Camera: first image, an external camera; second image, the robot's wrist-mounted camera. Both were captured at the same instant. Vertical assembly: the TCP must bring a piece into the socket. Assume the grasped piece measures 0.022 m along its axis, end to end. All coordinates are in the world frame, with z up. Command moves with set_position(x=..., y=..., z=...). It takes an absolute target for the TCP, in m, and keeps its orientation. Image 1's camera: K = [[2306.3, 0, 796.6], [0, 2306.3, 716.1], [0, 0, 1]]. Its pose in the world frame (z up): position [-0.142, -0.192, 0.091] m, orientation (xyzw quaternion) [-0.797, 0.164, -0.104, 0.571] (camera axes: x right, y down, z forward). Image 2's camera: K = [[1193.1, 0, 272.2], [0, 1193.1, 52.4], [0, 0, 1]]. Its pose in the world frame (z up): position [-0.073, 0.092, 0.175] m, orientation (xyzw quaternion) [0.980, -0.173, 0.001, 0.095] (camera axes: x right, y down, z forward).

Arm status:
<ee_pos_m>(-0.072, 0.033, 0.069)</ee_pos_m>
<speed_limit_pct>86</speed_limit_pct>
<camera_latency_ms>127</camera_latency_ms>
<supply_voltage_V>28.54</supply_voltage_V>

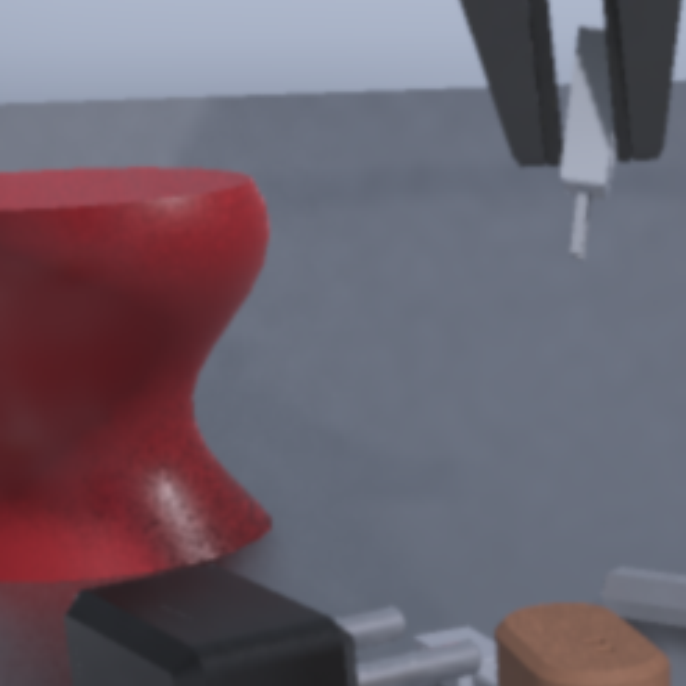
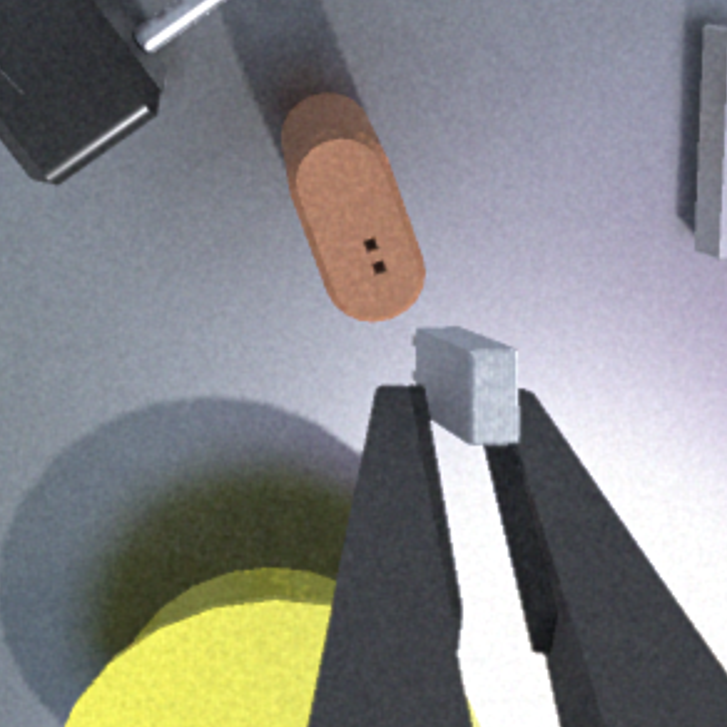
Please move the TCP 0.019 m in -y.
set_position(x=-0.072, y=0.014, z=0.069)
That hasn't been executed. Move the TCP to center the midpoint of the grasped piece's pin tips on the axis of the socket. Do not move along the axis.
set_position(x=-0.073, y=0.029, z=0.069)
